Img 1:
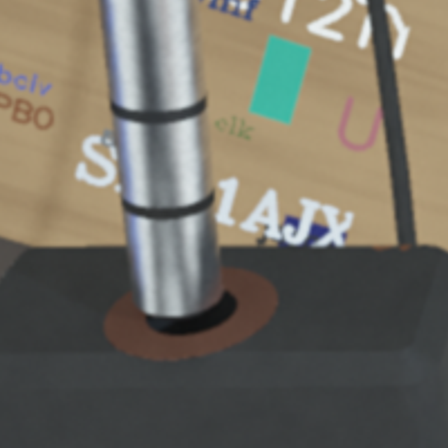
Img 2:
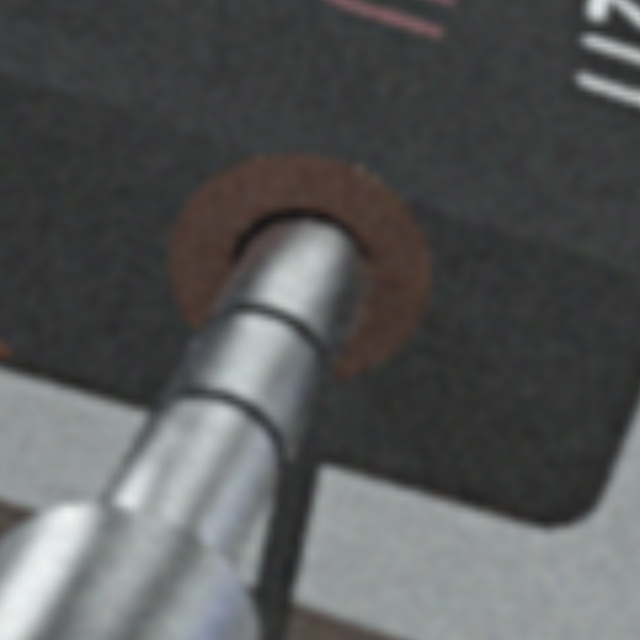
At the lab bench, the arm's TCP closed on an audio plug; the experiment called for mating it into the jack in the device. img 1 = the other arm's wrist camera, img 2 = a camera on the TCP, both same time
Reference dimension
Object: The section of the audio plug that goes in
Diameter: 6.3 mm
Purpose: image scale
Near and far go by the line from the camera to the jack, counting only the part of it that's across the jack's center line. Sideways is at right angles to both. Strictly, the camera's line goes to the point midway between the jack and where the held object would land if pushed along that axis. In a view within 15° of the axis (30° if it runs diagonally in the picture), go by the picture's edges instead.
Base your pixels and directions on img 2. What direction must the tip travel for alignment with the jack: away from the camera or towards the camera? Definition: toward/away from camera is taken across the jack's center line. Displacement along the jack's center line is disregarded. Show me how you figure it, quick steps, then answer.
Img 2: tip at x=312, y=269, jack at x=301, y=269
Img 1: tip at x=178, y=304, jack at x=192, y=311
Let g be the gap along the axis, d the offset away from img 2's camera, and s the offset to the right in img 2
s ≈ 0.5 mm
In img 2 it looks -0.1 mm out along the axis: 0.5 g + 0.87 d = -0.1
In img 1 it looks 0.7 mm out along the axis: 0.85 g + 0.49 d + 0.2 s = 0.7
Solving: g = 1.2 mm, d = -0.8 mm
=> Away

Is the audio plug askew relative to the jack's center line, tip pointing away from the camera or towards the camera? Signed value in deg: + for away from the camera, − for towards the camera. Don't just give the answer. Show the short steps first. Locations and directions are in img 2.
Tip at x=312, y=269
30 mm back along its center line: x=117, y=625
If it were straight, that would be at x=196, y=620
The difference has a component of 28.1 px away from the camera
At about 20.6 px/mm, that's 28.1 / 20.6 = 1.4 mm
Its back end leans asin(1.4 / 30) = 3° that way, so its tip points towards the camera
=> -3

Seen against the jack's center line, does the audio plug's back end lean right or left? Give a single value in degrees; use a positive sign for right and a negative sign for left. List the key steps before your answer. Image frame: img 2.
Tip at x=312, y=269
30 mm back along its center line: x=117, y=625
If it were straight, that would be at x=196, y=620
The difference has a component of 73.8 px left
At about 25.13 px/mm, that's 73.8 / 25.13 = 2.9 mm
Its back end leans asin(2.9 / 30) = 6° that way, so its tip points right
=> -6

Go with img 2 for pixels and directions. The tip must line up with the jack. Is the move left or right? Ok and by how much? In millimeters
Left, 0.5 mm

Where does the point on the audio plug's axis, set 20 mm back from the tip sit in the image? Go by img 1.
x=154, y=59

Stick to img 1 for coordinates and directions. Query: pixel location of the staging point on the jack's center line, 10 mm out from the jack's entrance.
x=165, y=198

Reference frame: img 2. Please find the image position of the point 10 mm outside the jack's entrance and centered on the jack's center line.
x=266, y=372

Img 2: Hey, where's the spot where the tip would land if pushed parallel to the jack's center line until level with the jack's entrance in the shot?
x=316, y=257

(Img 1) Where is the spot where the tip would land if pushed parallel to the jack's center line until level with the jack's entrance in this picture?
x=182, y=317
